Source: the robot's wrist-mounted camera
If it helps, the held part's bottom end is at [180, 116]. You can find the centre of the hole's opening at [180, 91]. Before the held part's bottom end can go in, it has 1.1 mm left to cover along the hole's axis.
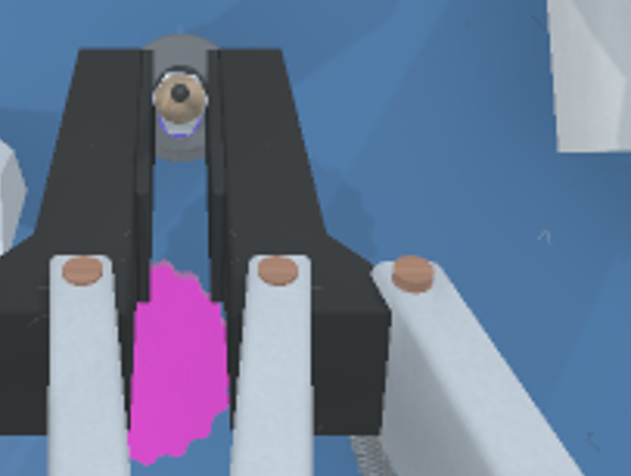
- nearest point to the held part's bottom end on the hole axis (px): [180, 91]
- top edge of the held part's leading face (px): [180, 100]
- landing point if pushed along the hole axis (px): [180, 116]
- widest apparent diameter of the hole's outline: 54 px
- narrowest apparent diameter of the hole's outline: 53 px
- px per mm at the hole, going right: 5.0
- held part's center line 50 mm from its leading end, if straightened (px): [180, 104]

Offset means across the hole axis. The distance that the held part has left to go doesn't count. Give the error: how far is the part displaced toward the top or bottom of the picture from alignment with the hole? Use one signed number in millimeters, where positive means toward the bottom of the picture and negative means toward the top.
+5 mm

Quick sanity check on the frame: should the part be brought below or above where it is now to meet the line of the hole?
Above
